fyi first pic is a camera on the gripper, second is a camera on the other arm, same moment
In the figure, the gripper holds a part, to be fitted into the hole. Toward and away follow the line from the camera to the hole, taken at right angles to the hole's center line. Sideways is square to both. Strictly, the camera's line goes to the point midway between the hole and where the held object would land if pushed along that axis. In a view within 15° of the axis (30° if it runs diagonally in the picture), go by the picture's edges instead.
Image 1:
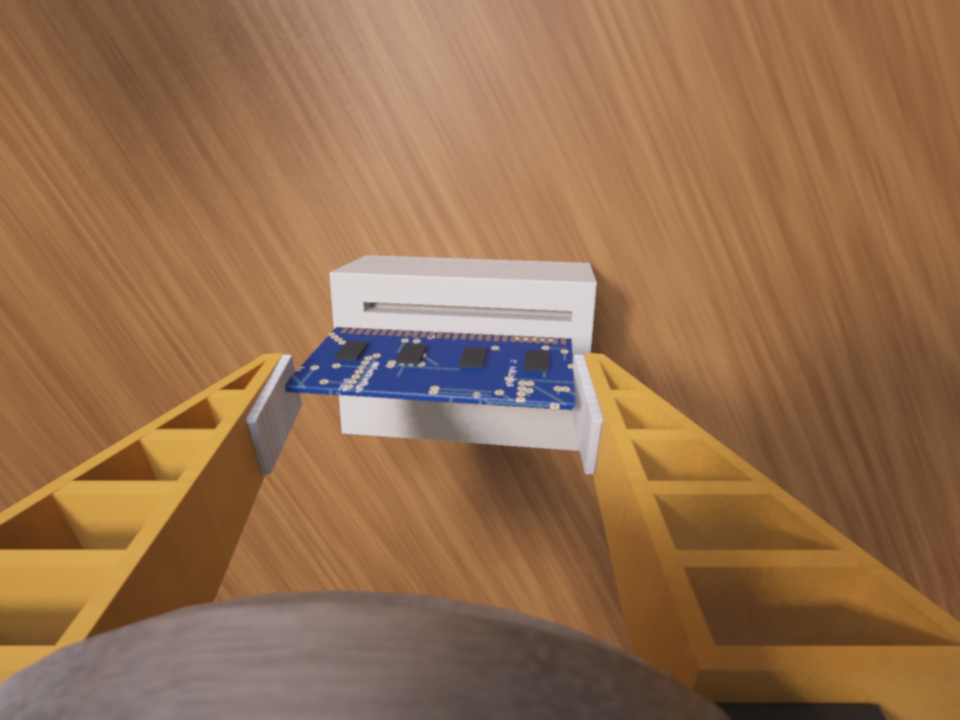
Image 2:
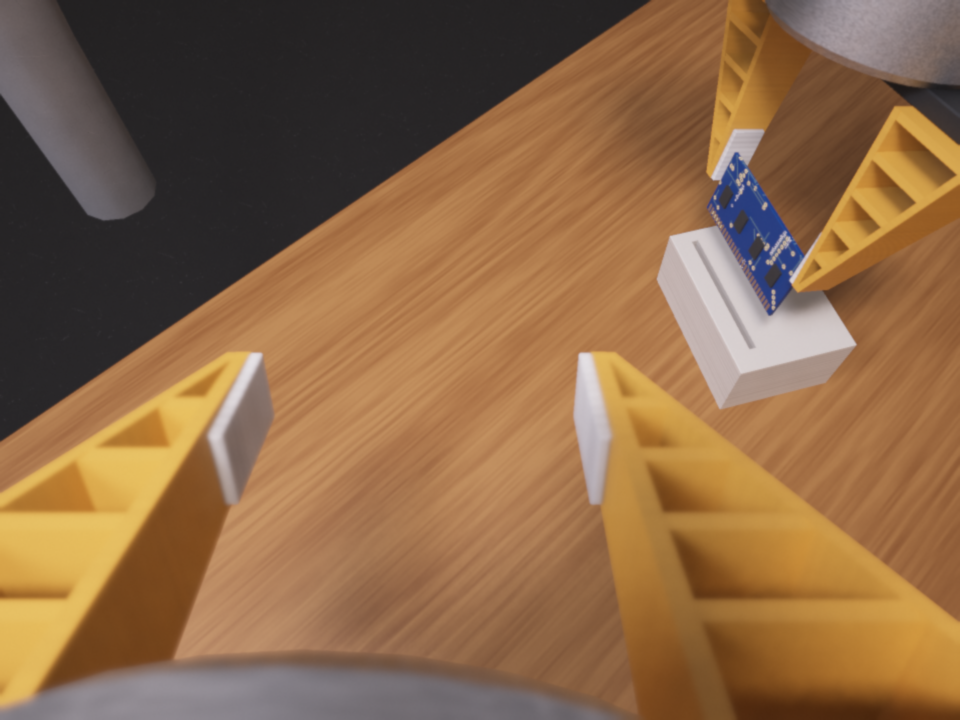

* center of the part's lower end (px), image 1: [451, 334]
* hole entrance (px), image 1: [465, 311]
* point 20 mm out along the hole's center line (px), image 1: [453, 331]
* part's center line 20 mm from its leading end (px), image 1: [435, 372]
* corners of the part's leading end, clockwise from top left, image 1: [339, 326], [568, 337], [567, 343], [340, 332]
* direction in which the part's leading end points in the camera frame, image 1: [0.12, -0.45, 0.89]
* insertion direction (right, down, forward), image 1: [0.13, -0.33, 0.94]
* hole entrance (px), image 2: [722, 292]
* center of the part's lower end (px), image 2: [737, 259]
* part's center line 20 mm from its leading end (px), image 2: [758, 225]
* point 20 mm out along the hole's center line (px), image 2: [735, 263]
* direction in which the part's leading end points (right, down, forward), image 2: [-0.09, 0.53, 0.84]
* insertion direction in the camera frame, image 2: [0.03, 0.51, 0.86]
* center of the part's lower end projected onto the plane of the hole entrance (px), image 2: [722, 292]
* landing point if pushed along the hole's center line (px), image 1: [465, 311]
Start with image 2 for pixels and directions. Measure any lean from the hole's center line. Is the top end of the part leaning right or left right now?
Right
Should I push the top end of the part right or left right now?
Left
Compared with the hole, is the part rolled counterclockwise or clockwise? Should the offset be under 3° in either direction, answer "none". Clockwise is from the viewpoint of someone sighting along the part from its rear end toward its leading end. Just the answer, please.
none
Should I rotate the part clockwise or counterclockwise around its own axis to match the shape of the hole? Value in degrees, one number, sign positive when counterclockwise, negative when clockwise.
0.0
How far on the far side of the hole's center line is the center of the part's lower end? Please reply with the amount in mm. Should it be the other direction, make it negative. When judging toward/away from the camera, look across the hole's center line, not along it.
0
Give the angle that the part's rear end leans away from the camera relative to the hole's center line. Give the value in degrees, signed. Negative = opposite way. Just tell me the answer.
5.2
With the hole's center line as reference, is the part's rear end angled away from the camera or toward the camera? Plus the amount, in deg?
away, 5.2°
